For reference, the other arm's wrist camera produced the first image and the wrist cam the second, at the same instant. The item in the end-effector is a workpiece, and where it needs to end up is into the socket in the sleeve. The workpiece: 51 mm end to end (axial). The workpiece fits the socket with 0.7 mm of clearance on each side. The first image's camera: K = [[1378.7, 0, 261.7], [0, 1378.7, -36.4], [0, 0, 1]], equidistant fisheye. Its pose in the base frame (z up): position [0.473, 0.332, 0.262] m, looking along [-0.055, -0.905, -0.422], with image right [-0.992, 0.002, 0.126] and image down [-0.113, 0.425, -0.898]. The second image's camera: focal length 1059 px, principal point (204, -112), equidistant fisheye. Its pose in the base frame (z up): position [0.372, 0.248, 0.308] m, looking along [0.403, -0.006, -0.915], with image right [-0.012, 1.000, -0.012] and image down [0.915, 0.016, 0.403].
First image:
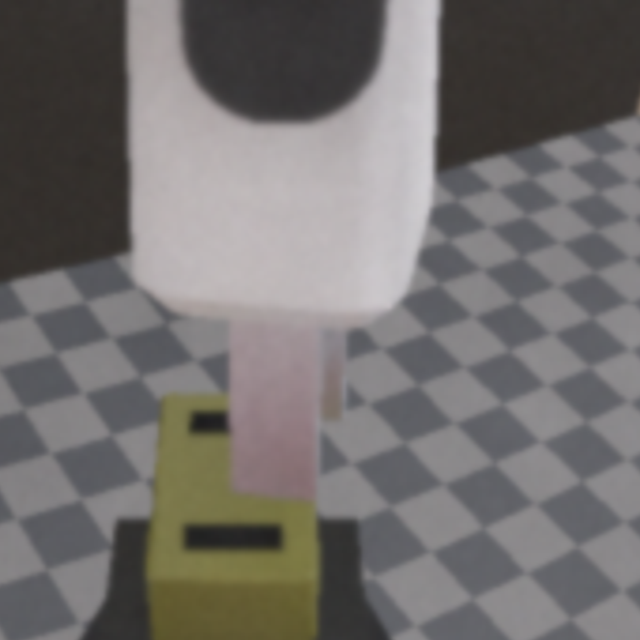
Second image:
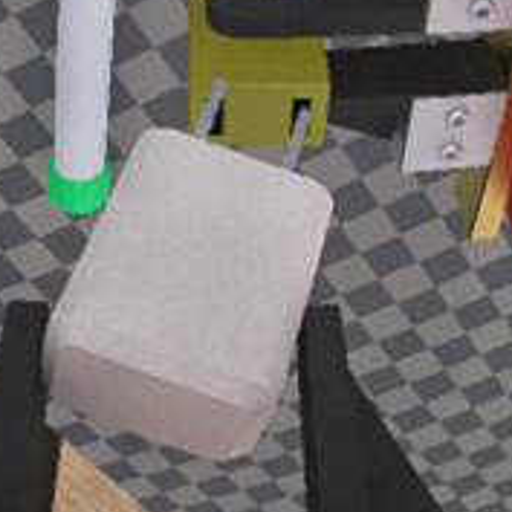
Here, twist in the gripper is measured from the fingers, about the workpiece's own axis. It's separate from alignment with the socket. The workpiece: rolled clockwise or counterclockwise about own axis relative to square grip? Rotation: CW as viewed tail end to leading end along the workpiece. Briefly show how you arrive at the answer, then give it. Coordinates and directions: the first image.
Across its leading end, its midline runs from (251, 449) to (331, 457)
Square in the fingers, that would run from (250, 453) to (331, 453)
So it's rolled about 12° clockwise
Answer: Clockwise

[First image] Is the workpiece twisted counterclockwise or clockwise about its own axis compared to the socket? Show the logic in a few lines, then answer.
Across its leading end, its midline runs from (251, 449) to (331, 457)
Matched to the socket, that would run from (250, 453) to (331, 453)
So it's rolled about 12° clockwise
Answer: Clockwise

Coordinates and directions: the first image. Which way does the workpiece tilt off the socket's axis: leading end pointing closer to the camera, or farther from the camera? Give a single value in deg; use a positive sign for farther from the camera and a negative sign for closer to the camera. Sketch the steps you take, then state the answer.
Leading end at (291, 453)
20 mm back along its center line: (293, 217)
If it were straight, that would be at (294, 255)
The difference has a component of 46.7 px farther from the camera
At about 8.47 px/mm, that's 46.7 / 8.47 = 5.5 mm
Its tail end leans asin(5.5 / 20) = 16° that way, so its leading end points closer to the camera
Answer: -16
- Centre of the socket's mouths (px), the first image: (234, 477)
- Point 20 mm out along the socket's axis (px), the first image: (230, 286)
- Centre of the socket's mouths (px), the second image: (257, 117)
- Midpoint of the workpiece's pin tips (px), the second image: (259, 108)
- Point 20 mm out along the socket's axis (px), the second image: (263, 219)
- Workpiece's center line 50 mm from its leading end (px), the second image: (150, 397)
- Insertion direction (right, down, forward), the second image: [0.00, -0.52, 0.86]
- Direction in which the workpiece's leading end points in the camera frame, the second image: [0.28, -0.49, 0.83]
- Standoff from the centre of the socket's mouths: 2.8 mm
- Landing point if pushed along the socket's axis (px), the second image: (258, 95)
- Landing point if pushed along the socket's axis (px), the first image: (290, 477)
